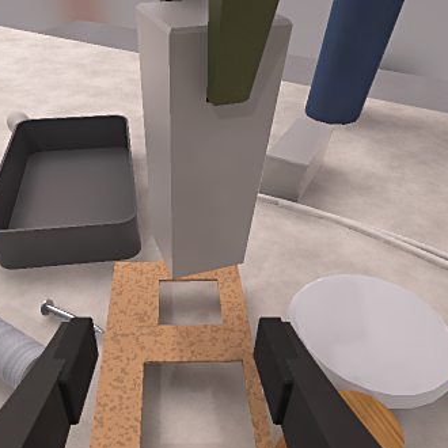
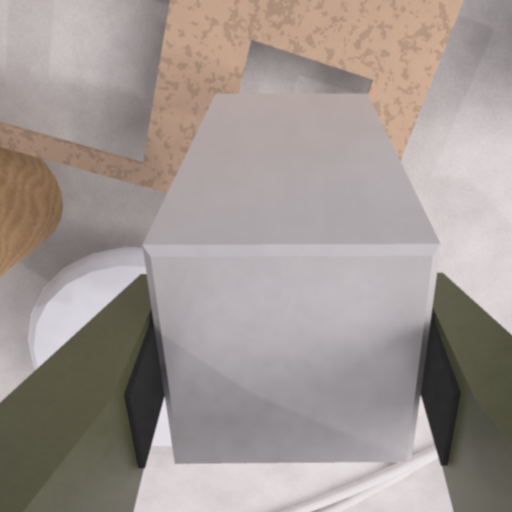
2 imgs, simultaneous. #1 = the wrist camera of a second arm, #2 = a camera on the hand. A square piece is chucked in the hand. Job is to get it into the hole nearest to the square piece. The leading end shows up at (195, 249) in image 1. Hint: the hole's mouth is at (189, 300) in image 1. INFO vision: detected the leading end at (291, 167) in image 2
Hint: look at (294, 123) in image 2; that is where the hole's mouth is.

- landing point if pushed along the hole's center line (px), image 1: (192, 301)
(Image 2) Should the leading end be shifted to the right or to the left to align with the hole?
right
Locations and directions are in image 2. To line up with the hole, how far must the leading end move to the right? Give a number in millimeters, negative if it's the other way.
1.2
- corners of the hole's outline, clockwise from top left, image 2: (251, 39), (373, 79), (333, 195), (221, 163)
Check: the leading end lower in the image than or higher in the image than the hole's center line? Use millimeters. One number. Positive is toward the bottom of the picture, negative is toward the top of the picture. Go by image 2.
1.6
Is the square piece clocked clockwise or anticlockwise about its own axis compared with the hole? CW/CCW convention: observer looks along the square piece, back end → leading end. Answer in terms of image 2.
anticlockwise
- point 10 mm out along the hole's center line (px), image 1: (190, 290)
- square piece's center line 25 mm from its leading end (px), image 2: (292, 197)
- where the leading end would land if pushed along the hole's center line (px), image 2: (291, 127)
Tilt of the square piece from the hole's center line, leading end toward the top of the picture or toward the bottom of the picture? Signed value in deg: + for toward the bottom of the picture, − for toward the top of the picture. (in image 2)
0
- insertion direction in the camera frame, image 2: [-0.02, -0.55, 0.84]
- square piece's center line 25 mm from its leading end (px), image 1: (197, 211)
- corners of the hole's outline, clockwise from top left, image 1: (159, 279), (217, 278), (223, 324), (158, 325)
